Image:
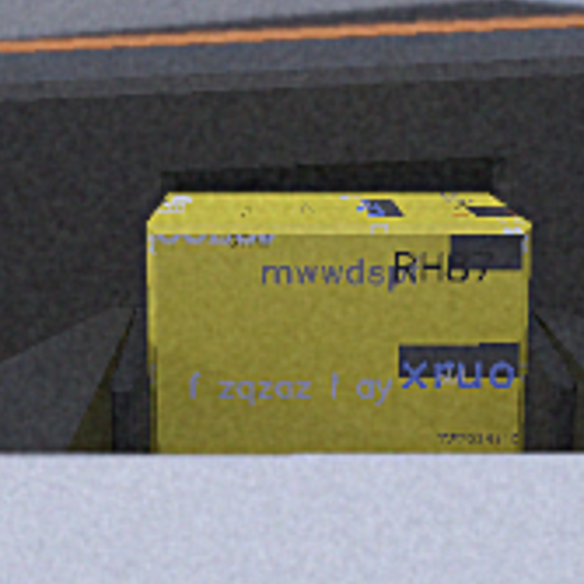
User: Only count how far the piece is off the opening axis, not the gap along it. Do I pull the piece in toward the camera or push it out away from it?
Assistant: Push it out away from the camera, 3.3 mm.
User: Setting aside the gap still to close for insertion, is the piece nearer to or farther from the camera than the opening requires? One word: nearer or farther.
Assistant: nearer
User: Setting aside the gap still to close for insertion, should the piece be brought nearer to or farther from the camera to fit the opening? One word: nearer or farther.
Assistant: farther
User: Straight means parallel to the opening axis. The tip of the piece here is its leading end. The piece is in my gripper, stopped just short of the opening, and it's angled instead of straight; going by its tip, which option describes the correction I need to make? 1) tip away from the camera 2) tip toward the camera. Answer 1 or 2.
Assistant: 2
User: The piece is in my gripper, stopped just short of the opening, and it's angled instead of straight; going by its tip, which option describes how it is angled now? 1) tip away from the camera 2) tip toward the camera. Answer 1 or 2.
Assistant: 1
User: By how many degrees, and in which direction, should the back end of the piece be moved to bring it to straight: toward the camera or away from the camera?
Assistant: 6°, away from the camera
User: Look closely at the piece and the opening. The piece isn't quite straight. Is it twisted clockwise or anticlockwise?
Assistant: clockwise
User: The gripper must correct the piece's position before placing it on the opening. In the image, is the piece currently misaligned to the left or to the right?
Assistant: To the left
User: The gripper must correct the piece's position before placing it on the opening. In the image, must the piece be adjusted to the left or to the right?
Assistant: To the right
